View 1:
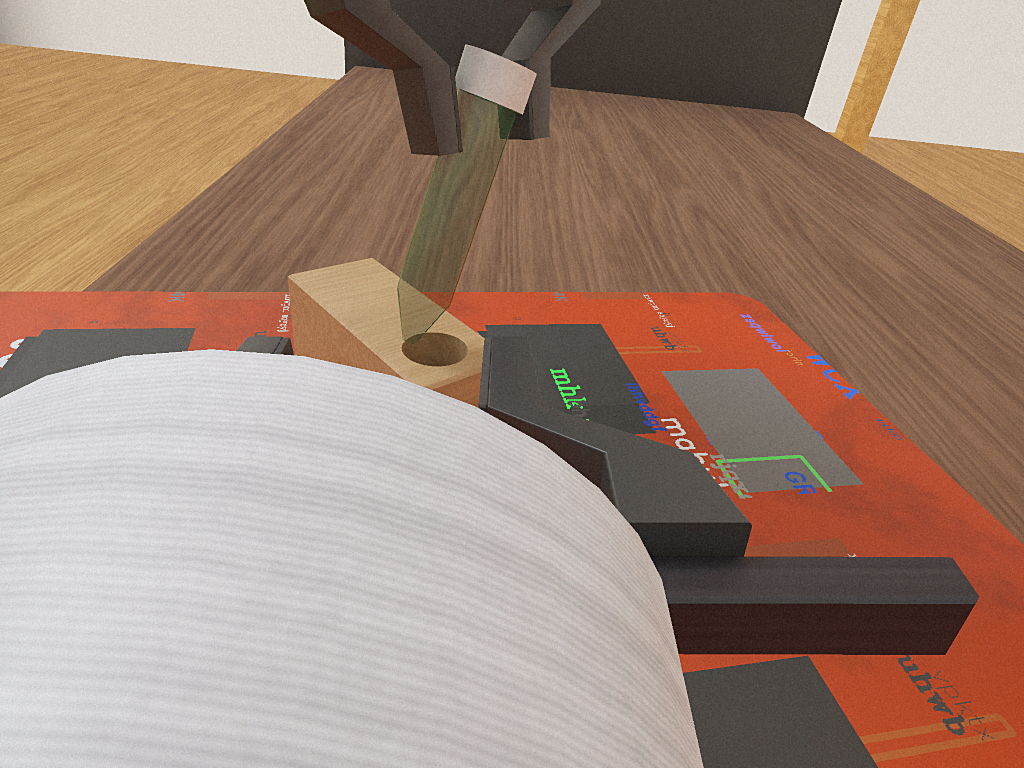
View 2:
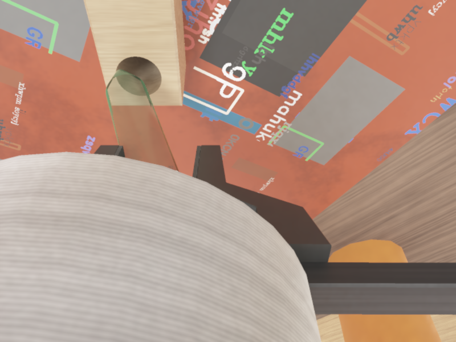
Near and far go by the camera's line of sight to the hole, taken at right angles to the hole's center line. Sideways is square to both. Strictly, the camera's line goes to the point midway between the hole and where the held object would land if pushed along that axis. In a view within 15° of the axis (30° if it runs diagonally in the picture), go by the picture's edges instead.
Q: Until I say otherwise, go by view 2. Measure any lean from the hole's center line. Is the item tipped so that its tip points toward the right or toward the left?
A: Its tip points toward the left.

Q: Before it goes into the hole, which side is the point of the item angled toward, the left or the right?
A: It's angled toward the left.

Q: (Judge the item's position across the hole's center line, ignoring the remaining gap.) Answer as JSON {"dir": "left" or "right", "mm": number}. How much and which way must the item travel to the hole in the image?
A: {"dir": "right", "mm": 7}

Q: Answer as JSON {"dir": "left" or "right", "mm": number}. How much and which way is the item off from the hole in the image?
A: {"dir": "left", "mm": 7}

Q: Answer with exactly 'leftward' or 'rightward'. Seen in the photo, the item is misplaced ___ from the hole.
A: leftward
